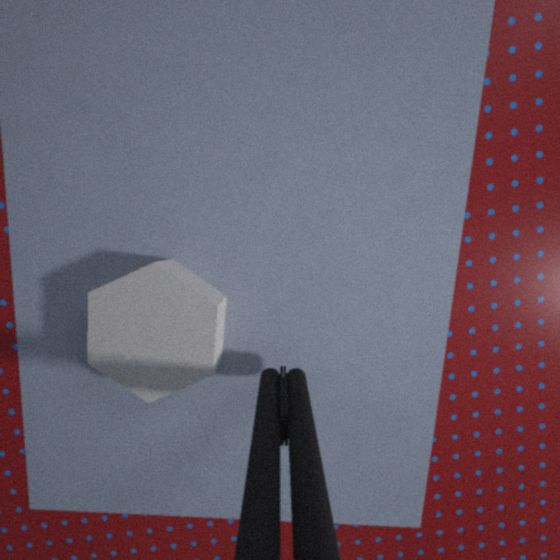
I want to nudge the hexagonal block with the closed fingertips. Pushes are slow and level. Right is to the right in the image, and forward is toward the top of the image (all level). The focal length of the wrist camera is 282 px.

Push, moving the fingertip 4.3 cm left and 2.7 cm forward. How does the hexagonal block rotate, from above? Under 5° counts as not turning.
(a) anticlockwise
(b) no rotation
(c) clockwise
a

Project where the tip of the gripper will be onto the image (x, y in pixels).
(183, 318)

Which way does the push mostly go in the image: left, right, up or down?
left

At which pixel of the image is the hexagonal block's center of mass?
(161, 327)

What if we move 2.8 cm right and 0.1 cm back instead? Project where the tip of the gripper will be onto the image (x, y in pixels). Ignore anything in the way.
(346, 381)

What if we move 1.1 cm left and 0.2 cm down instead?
(259, 376)

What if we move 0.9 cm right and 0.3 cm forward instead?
(303, 371)

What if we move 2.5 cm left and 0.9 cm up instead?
(222, 388)

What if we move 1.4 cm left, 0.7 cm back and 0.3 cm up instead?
(251, 397)
